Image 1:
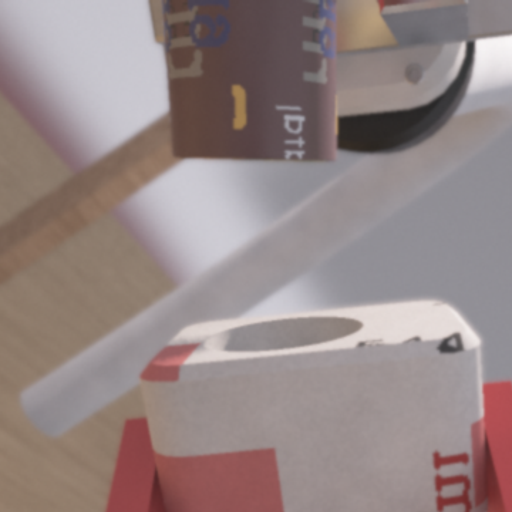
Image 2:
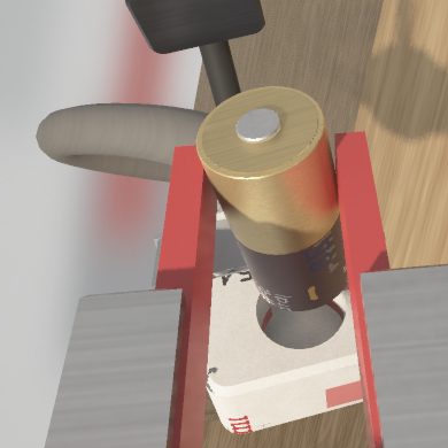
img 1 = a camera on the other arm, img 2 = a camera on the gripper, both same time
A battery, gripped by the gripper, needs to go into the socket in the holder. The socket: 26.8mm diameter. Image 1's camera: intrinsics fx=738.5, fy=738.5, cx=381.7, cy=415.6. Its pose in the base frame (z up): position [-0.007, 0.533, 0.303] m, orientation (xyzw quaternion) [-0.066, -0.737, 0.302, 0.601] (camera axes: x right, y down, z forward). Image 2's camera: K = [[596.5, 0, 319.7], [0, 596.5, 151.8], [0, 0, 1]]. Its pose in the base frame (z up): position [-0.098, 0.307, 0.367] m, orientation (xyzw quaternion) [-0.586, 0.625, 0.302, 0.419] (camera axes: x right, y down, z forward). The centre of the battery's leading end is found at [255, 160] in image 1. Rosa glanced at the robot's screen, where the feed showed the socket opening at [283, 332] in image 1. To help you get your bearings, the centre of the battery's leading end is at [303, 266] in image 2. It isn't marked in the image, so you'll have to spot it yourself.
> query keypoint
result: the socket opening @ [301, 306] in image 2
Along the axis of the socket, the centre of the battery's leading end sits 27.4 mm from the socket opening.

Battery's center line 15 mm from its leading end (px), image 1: [252, 58]
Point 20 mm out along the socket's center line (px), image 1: [267, 208]
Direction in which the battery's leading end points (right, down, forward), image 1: [-0.02, 0.95, 0.32]
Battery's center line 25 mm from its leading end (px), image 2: [284, 206]
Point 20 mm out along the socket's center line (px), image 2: [296, 268]
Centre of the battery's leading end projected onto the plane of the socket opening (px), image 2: [309, 319]
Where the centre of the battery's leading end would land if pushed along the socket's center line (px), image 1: [278, 327]
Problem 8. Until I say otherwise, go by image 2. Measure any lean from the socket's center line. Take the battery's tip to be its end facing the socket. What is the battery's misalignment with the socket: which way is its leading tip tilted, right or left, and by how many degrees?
Right, 6 degrees
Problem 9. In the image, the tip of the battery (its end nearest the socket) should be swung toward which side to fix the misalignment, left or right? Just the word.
left
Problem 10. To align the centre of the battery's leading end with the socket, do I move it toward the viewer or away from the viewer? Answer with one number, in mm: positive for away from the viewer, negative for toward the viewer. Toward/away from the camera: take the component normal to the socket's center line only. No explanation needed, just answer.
4
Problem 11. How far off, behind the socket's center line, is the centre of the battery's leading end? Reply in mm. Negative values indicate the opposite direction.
-4
